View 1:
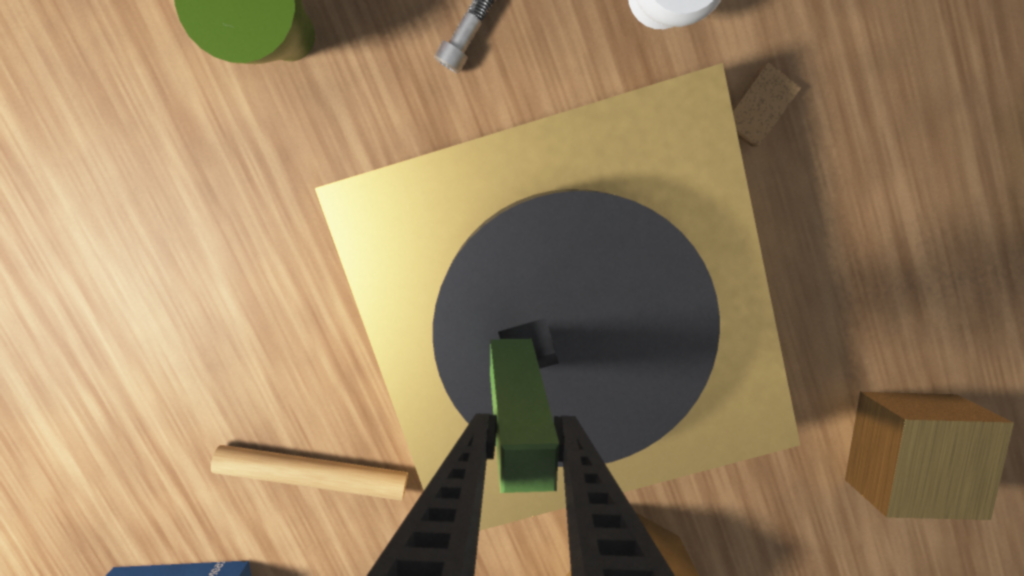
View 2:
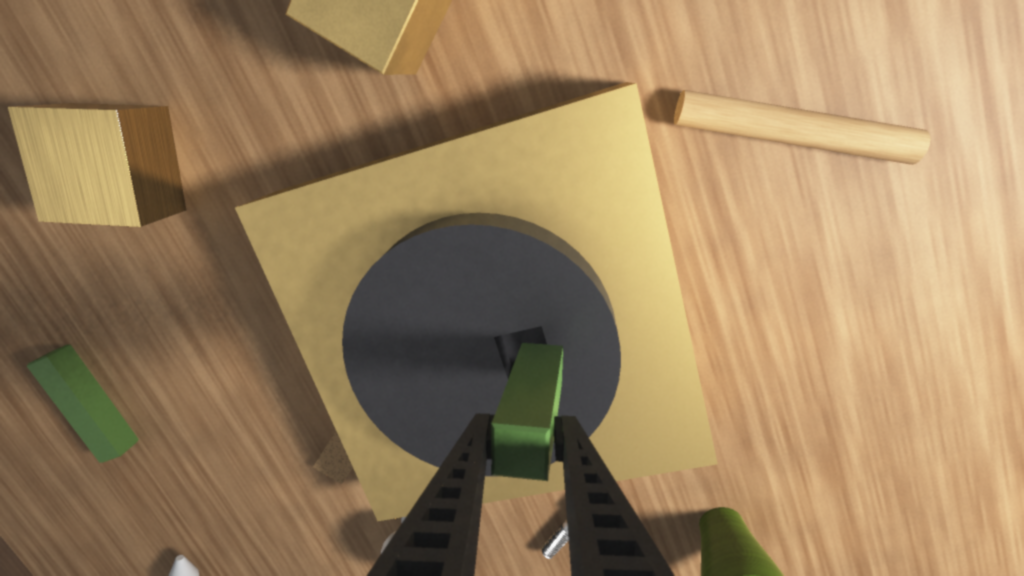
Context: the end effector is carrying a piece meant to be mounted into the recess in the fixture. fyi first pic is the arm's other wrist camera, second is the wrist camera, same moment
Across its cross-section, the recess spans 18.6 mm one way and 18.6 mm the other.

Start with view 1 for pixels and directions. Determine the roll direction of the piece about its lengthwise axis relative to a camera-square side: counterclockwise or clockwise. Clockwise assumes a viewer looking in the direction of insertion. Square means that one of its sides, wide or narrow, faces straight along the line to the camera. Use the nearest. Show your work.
Across its tip, its midline runs from (492, 356) to (528, 356)
Square to the camera, that would run from (493, 359) to (527, 353)
So it's rolled about 9° clockwise
Final answer: Clockwise
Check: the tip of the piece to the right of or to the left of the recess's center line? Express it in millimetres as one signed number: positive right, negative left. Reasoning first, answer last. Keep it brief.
Tip at (510, 356), recess at (528, 347)
Gap along the axis ≈ 8.1 mm
Pushed straight in, it lands at (509, 349)
Its miss has a component of 18.7 px left
Scale that way ≈ 2.66 px/mm
Offset = 18.7 / 2.66 = 7.0 mm
Final answer: -7.0
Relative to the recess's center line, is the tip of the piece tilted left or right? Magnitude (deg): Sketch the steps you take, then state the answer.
Tip at (510, 356)
50 mm back along its center line: (523, 436)
If it were straight, that would be at (515, 416)
The difference has a component of 6.1 px right
At about 3.61 px/mm, that's 6.1 / 3.61 = 1.7 mm
Its rear end leans asin(1.7 / 50) = 2° that way, so its tip points left
Final answer: Left, 2°
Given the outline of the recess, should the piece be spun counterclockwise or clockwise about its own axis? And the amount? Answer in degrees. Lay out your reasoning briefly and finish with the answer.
Across its tip, its midline runs from (492, 356) to (528, 356)
Matched to the recess, that would run from (493, 361) to (527, 351)
So it's rolled about 17° clockwise
Final answer: Counterclockwise, 17°
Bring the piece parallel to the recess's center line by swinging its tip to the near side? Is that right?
No
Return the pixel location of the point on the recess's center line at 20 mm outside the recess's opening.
(531, 365)
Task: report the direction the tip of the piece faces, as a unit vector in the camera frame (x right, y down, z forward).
[-0.05, -0.33, 0.94]
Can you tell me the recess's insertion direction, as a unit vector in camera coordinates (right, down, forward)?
[0.00, -0.21, 0.98]
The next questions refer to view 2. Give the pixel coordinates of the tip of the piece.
(542, 362)
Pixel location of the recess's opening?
(524, 353)
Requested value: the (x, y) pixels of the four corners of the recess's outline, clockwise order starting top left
(493, 337), (541, 325), (554, 369), (507, 379)
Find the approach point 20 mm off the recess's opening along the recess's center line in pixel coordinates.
(520, 379)
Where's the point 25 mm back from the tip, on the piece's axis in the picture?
(535, 390)
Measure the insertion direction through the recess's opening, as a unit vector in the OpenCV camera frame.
[0.11, -0.35, 0.93]
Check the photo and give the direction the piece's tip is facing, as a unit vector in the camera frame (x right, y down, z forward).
[0.16, -0.22, 0.96]
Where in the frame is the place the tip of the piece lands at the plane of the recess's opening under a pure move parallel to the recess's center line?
(543, 352)
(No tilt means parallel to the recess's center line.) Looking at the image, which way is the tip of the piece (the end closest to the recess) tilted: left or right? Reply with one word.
right
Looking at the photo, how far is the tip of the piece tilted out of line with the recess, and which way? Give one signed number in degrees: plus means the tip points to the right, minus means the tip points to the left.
4°
